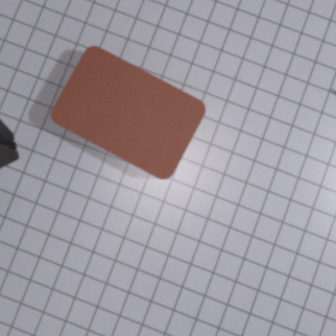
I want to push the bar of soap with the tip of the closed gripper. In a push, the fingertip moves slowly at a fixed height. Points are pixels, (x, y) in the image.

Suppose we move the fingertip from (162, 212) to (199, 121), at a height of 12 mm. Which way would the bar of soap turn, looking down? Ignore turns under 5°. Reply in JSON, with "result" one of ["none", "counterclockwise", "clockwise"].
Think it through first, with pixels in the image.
In the image, it goes mostly up.
The center of mass is at (130, 114).
The push's line passes right of the center of mass.
Pushing up, right of the center of mass, turns it counterclockwise.
Answer: {"result": "counterclockwise"}
